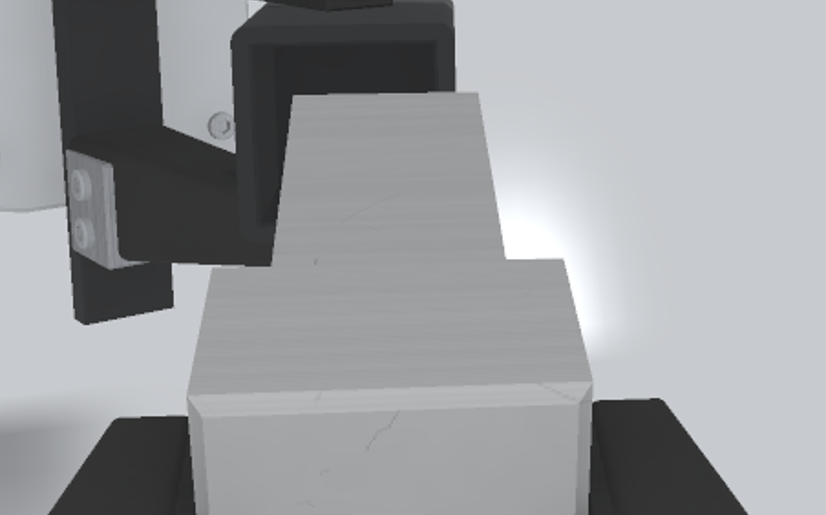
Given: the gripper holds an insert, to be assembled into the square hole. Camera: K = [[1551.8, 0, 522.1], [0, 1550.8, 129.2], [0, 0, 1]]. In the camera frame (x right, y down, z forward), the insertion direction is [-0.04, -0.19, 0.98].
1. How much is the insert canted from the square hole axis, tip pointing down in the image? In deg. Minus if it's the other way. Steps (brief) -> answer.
Tip at (387, 177)
50 mm back along its center line: (393, 471)
If it were straight, that would be at (358, 332)
The difference has a component of 145.1 px down in the image
At about 13.53 px/mm, that's 145.1 / 13.53 = 10.7 mm
Its back end leans asin(10.7 / 50) = 12° that way, so its tip points up in the image
Answer: -12
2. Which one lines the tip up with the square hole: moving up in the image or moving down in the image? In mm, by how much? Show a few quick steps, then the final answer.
Tip at (387, 177), square hole at (346, 134)
Gap along the axis ≈ 23.3 mm
Pushed straight in, it lands at (395, 133)
Its miss has a component of 0.3 px up in the image
Scale that way ≈ 8.51 px/mm
Offset = 0.3 / 8.51 = 0.0 mm
Answer: 0.0 mm
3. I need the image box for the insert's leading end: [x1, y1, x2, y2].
[293, 91, 478, 259]
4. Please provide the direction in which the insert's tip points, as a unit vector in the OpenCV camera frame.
[-0.09, -0.39, 0.92]
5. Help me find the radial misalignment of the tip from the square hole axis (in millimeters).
5.7 mm
